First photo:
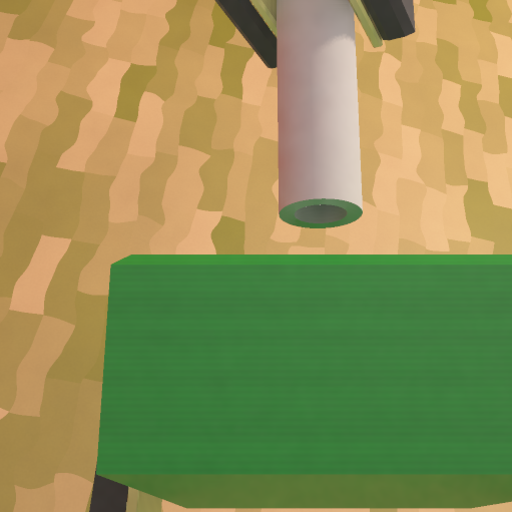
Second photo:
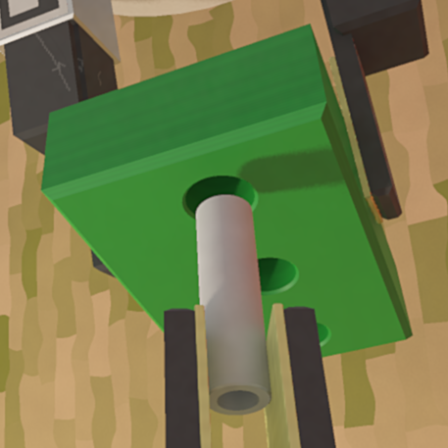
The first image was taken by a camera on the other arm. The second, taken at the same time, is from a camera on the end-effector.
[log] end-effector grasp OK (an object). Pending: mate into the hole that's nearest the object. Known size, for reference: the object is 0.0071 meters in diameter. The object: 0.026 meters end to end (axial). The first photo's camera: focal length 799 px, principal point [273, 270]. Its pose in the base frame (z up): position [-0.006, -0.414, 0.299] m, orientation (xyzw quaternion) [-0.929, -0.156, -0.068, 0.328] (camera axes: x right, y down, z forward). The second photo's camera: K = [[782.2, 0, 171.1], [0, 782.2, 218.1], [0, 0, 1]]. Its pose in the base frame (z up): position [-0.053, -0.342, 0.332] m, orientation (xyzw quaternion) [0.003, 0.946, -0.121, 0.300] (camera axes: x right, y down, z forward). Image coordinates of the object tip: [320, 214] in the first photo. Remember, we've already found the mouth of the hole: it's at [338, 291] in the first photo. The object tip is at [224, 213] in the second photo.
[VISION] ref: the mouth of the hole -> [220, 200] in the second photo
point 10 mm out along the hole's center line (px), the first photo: [335, 186]
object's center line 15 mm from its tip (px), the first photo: [316, 59]
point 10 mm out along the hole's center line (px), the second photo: [224, 260]
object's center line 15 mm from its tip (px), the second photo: [231, 312]
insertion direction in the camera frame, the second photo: [-0.02, -0.78, 0.63]
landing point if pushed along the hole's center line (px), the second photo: [221, 180]
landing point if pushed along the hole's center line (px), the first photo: [321, 277]

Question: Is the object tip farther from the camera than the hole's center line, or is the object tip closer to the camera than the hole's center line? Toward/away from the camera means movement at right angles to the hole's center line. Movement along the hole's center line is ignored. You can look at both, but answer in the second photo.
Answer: closer

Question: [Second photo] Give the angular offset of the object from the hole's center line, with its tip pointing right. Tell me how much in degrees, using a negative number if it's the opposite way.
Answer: +0.1

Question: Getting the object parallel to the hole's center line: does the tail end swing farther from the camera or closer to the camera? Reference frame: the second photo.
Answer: farther

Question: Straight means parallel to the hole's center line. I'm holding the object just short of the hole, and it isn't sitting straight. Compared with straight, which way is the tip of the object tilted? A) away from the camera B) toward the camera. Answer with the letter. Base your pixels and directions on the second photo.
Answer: A

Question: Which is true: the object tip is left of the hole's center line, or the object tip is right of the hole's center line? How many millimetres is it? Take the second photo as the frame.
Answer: 0 mm

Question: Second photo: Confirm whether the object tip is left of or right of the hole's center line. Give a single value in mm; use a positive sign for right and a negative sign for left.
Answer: 0

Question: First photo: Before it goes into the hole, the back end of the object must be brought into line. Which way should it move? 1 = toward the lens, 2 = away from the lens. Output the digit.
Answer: 2

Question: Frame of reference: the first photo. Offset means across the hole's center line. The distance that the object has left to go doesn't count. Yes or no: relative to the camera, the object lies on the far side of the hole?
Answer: No

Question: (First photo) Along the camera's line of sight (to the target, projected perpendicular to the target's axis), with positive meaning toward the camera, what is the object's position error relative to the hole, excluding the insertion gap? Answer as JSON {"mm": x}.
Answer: {"mm": 4}
